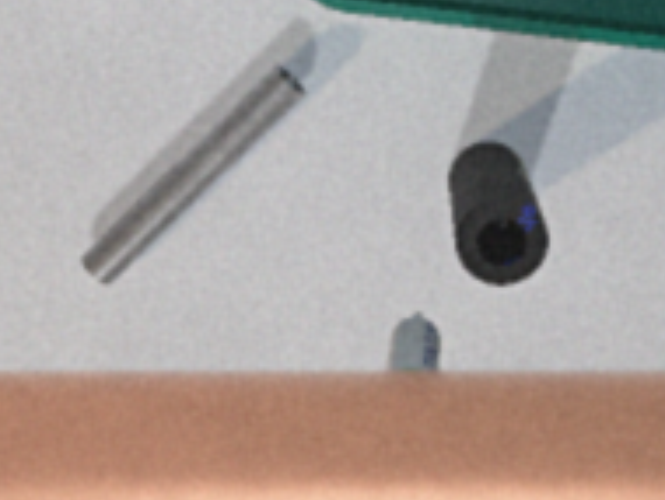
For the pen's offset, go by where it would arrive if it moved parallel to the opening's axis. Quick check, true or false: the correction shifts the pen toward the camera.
True

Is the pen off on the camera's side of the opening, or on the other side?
the other side

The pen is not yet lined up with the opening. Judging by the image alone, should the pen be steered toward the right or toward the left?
Toward the right

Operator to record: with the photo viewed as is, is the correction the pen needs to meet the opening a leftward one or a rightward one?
Rightward
